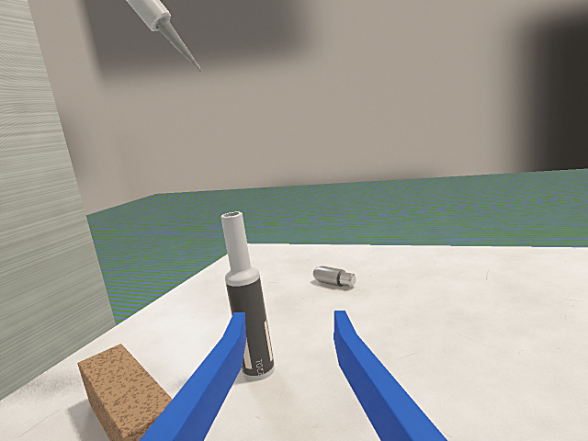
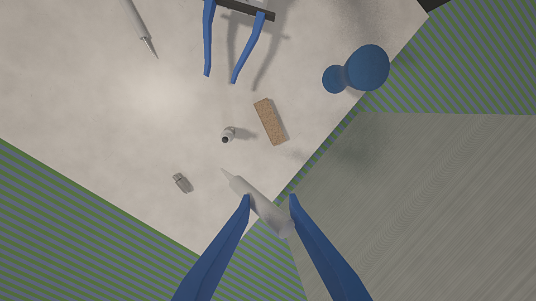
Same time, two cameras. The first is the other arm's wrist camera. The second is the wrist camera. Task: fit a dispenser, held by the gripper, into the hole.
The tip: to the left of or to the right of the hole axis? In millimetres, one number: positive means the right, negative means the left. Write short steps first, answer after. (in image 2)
Tip at (220, 168), hole at (225, 139)
Gap along the axis ≈ 88.5 mm
Pushed straight in, it lands at (226, 151)
Its miss has a component of 0.9 px to the right
Scale that way ≈ 0.67 px/mm
Offset = 0.9 / 0.67 = 1.3 mm
=> 1.3
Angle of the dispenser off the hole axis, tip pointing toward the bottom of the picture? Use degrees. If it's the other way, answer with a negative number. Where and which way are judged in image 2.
-10
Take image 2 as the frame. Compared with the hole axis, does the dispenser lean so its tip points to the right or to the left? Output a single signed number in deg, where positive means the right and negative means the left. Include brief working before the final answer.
Tip at (220, 168)
50 mm back along its center line: (243, 189)
If it were straight, that would be at (214, 184)
The difference has a component of 28.2 px to the right
At about 1.14 px/mm, that's 28.2 / 1.14 = 24.7 mm
Its back end leans asin(24.7 / 50) = 30° that way, so its tip points to the left
=> -30
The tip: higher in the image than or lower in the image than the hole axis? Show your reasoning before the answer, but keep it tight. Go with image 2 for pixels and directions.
Tip at (220, 168), hole at (225, 139)
Gap along the axis ≈ 88.5 mm
Pushed straight in, it lands at (226, 151)
Its miss has a component of 12.1 px toward the bottom of the picture
Scale that way ≈ 0.64 px/mm
Offset = 12.1 / 0.64 = 18.9 mm
=> Lower
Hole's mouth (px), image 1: (231, 214)
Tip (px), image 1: (200, 71)
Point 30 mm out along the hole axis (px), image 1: (223, 167)
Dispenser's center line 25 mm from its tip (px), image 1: (173, 37)
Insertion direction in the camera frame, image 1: [0.13, 0.96, 0.25]
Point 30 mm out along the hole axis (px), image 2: (223, 142)
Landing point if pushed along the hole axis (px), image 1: (225, 209)
